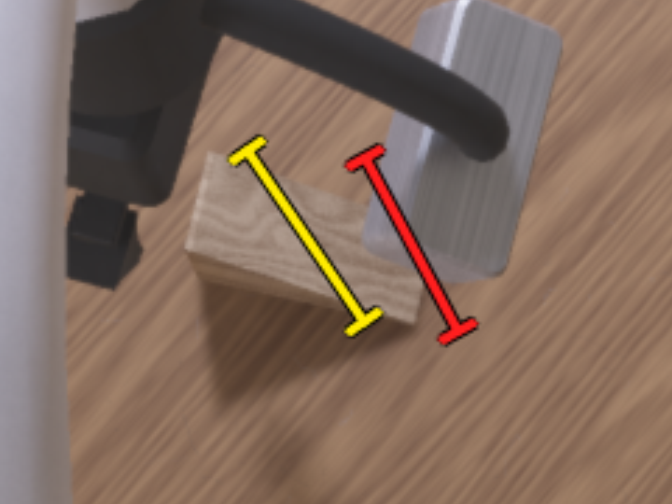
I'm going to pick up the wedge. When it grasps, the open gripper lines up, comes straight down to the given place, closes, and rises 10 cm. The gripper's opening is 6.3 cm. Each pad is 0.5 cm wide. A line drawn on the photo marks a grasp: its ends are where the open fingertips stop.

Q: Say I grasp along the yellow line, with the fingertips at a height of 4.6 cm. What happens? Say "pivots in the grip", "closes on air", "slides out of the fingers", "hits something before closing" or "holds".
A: closes on air
